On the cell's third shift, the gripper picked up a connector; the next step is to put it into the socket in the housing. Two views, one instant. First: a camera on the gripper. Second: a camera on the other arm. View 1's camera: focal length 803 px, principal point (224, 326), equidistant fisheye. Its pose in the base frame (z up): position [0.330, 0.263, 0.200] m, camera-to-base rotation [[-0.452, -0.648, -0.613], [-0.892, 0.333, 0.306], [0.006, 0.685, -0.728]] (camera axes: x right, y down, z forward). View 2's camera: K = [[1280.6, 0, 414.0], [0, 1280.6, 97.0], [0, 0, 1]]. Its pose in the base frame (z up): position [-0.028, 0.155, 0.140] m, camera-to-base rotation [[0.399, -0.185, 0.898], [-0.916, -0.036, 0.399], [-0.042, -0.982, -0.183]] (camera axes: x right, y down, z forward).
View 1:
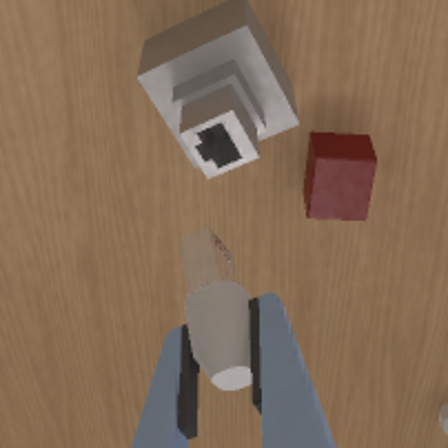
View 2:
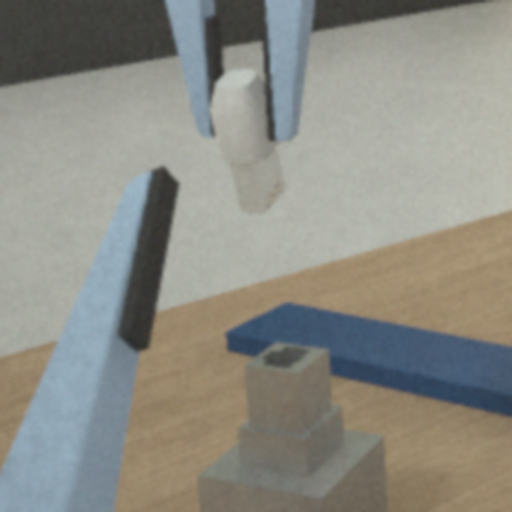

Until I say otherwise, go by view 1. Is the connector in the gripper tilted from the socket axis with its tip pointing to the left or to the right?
Left
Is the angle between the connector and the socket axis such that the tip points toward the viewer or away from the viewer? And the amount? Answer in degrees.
Toward, 15°
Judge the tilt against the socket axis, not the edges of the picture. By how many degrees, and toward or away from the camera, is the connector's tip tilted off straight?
15 degrees, toward the camera.
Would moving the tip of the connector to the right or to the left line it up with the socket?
Right
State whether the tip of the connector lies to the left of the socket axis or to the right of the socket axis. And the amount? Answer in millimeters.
Left, 3.0 mm
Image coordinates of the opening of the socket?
(219, 145)
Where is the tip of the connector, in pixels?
(206, 244)
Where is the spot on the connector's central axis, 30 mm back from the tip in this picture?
(231, 361)
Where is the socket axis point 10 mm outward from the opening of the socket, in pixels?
(219, 165)
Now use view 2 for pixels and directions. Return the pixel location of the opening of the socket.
(287, 357)
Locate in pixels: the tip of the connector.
(264, 200)
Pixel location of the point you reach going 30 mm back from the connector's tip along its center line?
(239, 94)
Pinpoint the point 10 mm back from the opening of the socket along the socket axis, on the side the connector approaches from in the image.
(284, 319)
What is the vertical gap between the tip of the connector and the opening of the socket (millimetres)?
40.5 mm
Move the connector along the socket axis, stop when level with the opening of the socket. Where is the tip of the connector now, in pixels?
(274, 356)
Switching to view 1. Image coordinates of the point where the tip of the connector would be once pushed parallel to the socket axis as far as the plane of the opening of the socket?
(208, 151)
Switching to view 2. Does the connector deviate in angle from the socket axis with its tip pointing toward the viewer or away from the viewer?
Away
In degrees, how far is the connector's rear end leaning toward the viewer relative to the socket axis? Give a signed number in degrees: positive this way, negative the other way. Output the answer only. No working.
17
